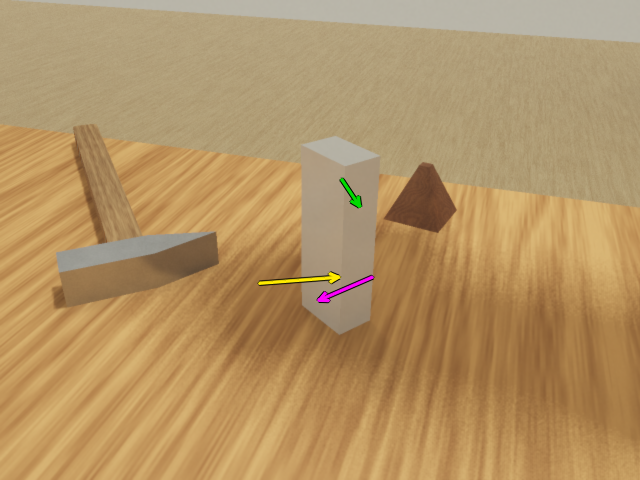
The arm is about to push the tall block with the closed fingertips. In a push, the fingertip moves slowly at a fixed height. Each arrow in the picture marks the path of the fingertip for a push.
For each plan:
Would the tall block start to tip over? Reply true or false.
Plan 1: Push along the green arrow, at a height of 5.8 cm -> true
